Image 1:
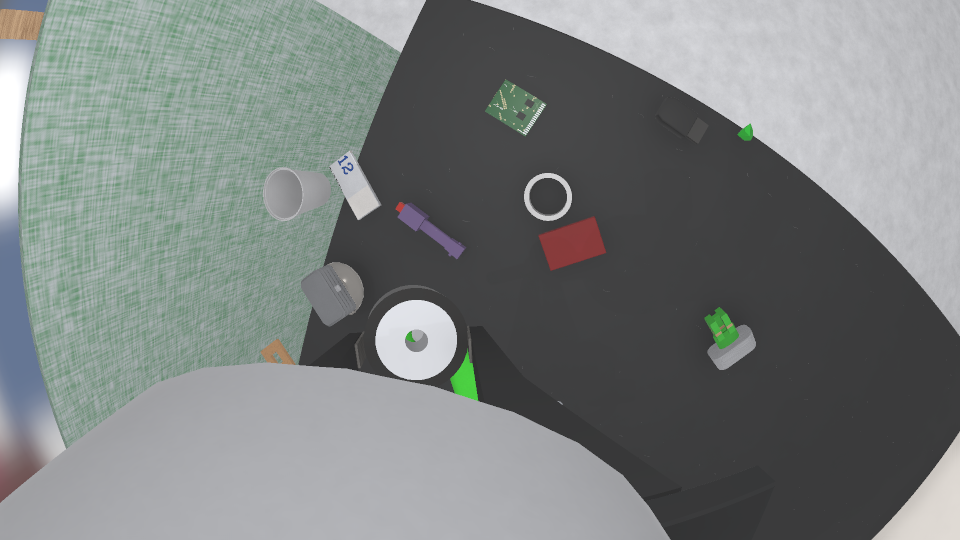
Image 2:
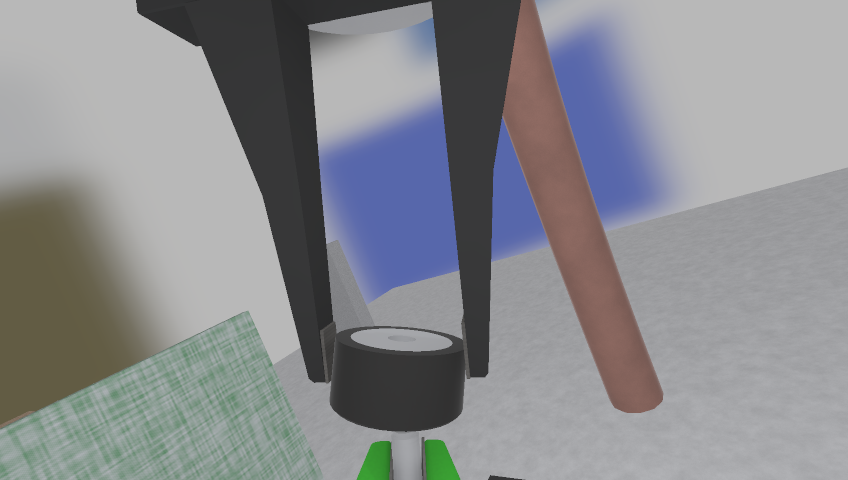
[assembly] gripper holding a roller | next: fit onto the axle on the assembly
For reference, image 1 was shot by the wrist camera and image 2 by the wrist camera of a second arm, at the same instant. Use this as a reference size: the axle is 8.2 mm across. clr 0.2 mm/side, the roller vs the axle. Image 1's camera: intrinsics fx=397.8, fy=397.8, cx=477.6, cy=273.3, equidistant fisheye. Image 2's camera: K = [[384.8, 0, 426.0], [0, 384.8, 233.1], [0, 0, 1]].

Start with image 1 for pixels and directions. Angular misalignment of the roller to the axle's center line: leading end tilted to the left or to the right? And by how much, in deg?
9° left
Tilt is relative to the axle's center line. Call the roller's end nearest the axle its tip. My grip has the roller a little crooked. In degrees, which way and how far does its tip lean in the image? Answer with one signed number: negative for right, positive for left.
9°
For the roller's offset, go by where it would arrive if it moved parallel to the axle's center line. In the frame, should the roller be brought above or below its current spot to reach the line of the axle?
Below
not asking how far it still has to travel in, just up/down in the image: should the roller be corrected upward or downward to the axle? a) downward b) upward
a
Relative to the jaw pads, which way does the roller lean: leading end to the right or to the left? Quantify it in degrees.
9° left
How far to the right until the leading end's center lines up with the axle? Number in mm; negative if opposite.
2.6
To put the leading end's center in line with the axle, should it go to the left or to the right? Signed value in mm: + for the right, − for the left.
2.6
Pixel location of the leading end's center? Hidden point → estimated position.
(413,331)
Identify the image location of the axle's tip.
(420,334)
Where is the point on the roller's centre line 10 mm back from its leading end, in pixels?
(414,336)
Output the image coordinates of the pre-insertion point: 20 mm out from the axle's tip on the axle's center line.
(416,343)
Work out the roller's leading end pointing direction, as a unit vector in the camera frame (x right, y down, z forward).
[-0.22, -0.03, 0.97]
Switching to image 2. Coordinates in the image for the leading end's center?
(396,403)
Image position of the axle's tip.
(404,429)
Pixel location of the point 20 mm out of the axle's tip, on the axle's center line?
(399,359)
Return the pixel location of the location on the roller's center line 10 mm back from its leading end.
(399,369)
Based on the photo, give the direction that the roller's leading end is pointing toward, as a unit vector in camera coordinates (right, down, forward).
[-0.08, 0.99, -0.06]
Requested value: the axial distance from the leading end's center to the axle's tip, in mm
6.7
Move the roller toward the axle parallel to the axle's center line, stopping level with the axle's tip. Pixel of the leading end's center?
(398,426)
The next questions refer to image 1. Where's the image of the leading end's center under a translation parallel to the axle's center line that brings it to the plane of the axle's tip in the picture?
(414,329)
